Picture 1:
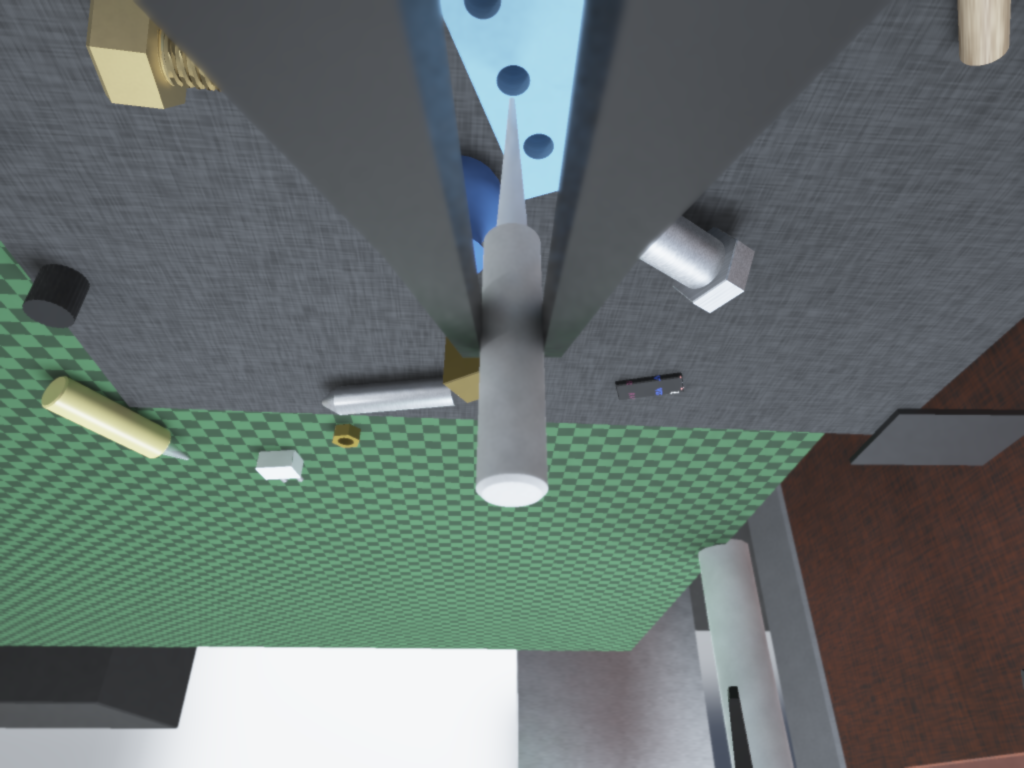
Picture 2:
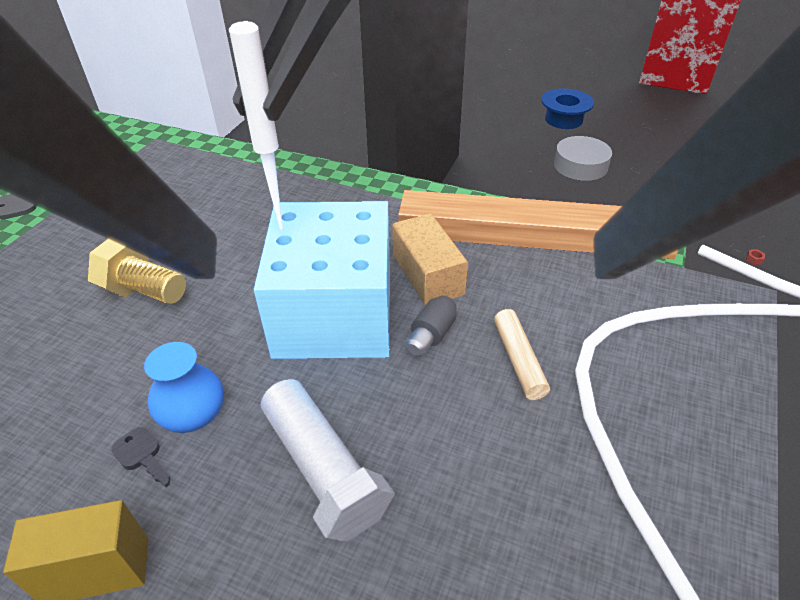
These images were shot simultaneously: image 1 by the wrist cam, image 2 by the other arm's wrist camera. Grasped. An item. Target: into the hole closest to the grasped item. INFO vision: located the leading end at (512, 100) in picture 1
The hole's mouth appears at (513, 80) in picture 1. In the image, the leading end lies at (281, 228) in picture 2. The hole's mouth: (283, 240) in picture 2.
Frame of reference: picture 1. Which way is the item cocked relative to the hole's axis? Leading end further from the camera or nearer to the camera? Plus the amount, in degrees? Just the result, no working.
0.0°
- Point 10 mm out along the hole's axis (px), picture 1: (513, 104)
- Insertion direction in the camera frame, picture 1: [0.00, -0.84, 0.54]
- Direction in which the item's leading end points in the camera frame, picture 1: [0.00, -0.84, 0.54]
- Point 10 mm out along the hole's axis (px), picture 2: (281, 225)
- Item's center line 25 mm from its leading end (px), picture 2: (273, 189)
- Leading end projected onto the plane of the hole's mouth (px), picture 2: (283, 240)
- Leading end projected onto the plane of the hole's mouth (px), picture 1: (512, 80)
